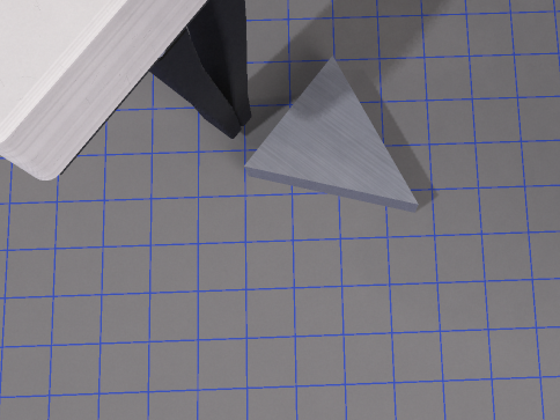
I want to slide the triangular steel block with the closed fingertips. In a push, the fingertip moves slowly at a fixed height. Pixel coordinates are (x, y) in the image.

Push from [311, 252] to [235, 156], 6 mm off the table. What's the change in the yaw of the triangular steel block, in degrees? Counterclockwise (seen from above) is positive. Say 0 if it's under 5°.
-17
